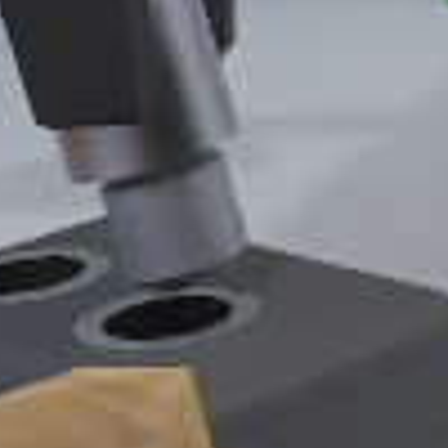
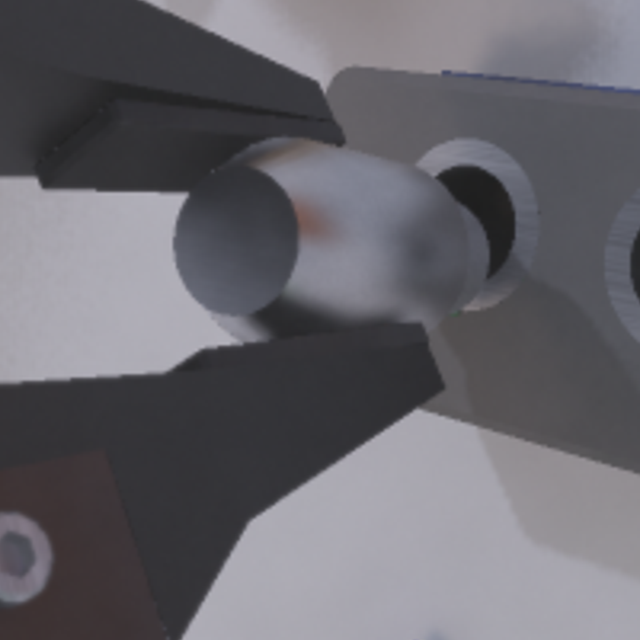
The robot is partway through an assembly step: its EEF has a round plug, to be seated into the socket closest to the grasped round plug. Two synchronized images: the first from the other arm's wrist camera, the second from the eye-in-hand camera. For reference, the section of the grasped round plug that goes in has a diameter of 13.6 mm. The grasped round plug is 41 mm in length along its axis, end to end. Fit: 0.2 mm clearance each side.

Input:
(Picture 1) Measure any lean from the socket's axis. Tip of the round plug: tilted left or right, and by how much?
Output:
Right by 9°

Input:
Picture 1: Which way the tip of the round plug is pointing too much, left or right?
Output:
It points too much to the right.

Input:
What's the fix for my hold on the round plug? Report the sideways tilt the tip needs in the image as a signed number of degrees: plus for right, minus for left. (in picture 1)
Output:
-9°

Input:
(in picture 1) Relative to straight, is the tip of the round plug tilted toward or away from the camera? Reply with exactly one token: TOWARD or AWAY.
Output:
TOWARD

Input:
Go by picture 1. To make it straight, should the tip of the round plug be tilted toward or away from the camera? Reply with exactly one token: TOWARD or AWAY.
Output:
AWAY

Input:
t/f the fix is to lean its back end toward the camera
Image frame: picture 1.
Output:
true

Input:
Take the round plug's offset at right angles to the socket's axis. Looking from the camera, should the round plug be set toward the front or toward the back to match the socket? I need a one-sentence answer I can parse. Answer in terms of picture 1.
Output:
It should be set toward the front.

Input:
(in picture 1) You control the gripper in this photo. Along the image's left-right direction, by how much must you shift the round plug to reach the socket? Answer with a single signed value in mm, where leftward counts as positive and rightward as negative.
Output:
+3 mm

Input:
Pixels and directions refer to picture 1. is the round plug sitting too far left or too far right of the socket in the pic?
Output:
too far right

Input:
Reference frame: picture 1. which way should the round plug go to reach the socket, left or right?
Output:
left
